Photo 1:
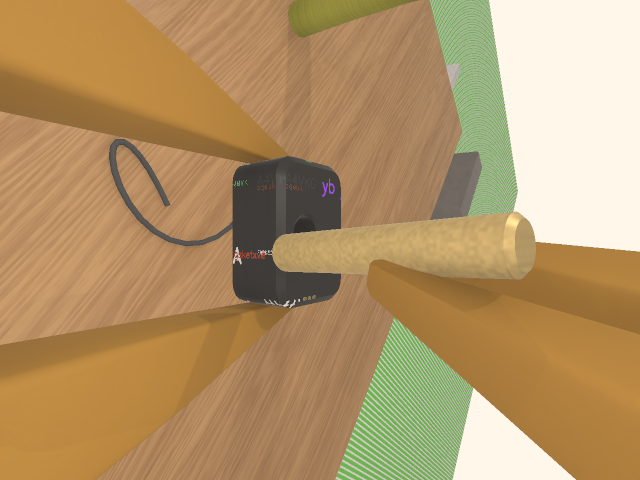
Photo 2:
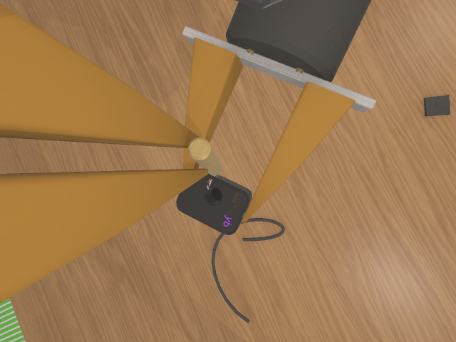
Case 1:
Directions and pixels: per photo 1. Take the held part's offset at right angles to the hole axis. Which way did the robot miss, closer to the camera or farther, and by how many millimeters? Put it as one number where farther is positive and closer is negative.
-18.7 mm
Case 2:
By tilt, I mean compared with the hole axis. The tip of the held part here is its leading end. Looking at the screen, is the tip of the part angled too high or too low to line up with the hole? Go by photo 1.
Too low
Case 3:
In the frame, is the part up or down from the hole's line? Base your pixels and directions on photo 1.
It's down from the line in the frame.
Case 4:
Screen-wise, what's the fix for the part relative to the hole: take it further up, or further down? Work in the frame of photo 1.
Take it further up on the screen.
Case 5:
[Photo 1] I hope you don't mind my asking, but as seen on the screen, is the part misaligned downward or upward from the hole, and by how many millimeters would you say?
Downward, 5.5 mm
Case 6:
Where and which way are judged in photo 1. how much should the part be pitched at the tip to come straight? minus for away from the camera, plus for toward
+11°
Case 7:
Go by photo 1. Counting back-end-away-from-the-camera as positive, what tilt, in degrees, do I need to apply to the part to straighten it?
11 degrees
